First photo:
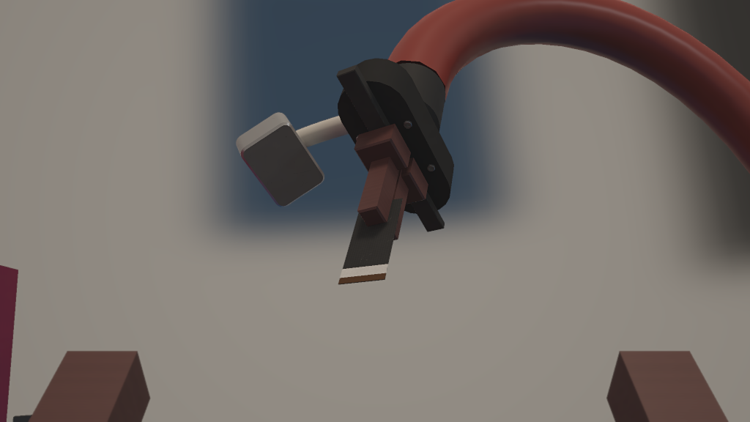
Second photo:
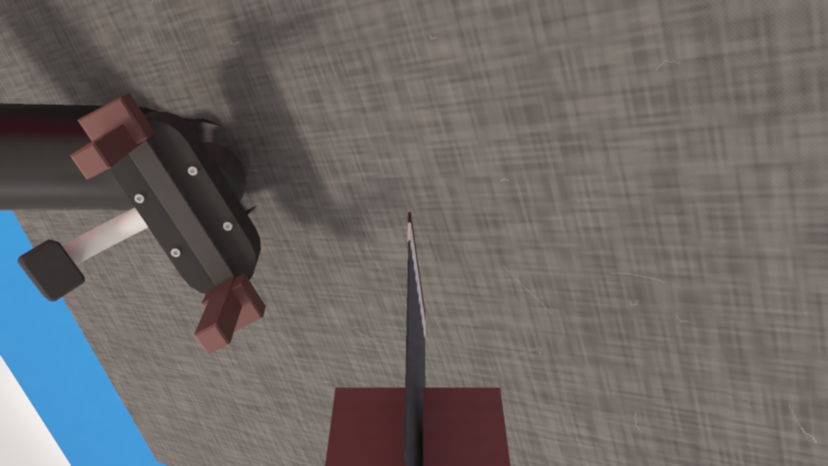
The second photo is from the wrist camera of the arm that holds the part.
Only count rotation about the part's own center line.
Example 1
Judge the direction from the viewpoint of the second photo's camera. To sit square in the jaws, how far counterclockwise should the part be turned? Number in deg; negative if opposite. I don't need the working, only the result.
-7

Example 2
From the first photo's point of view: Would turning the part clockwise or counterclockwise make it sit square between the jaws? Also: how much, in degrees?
7° counterclockwise

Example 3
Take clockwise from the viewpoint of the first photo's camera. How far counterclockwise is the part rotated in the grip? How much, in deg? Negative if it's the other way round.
-7

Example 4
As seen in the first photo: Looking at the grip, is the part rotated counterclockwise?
No
